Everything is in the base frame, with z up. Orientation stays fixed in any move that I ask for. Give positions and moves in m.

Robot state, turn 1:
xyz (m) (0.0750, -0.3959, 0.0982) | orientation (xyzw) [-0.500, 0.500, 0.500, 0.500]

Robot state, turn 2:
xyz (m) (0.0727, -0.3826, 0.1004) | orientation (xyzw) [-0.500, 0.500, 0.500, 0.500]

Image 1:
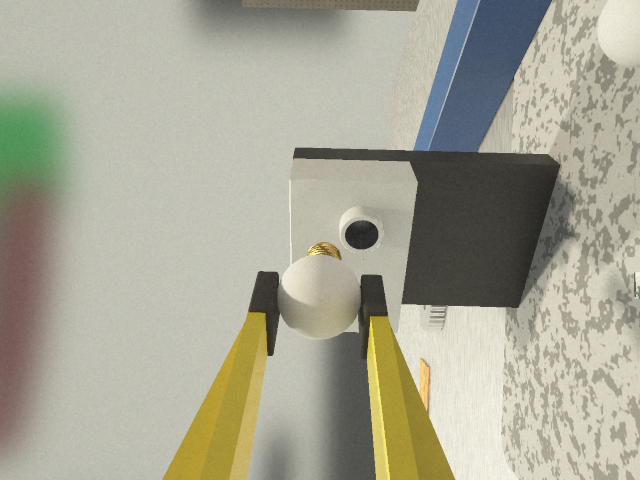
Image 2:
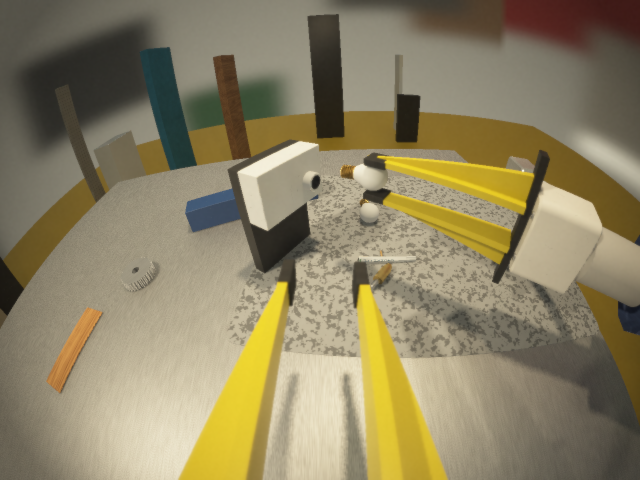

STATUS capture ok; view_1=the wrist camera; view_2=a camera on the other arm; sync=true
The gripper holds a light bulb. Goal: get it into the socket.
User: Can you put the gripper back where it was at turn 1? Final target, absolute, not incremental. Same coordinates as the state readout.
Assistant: (0.0750, -0.3959, 0.0982)
